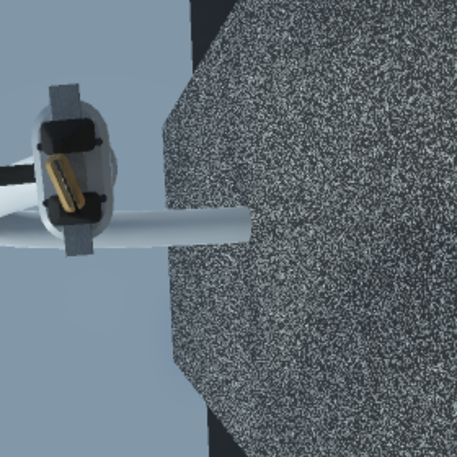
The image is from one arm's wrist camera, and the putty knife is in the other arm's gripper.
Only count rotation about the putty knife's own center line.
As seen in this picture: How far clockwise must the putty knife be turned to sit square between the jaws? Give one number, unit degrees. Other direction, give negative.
18.3

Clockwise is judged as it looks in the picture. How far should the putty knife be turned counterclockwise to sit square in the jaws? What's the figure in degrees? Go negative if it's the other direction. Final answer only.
-18.3
